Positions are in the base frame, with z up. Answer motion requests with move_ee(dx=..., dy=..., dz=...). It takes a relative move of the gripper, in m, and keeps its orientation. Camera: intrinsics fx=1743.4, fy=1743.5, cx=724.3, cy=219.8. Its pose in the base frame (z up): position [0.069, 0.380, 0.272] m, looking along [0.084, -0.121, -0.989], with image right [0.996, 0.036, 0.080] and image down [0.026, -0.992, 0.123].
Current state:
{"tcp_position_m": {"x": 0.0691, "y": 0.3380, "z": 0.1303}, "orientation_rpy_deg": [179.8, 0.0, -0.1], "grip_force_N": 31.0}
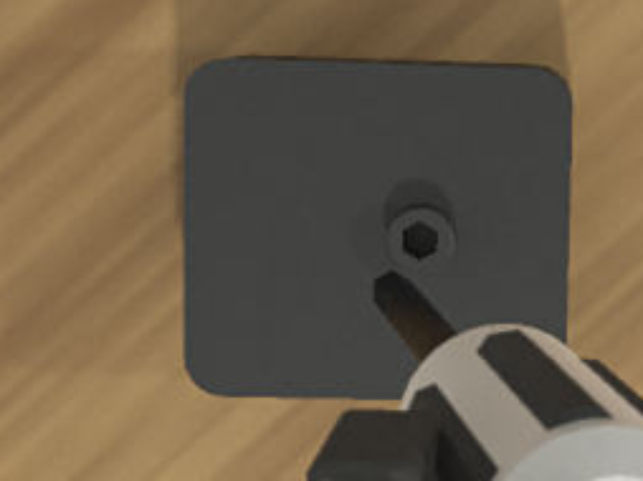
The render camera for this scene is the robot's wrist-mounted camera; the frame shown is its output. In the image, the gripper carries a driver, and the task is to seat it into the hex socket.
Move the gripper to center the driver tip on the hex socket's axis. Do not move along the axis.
move_ee(dx=0.0012, dy=0.0027, dz=0.0000)
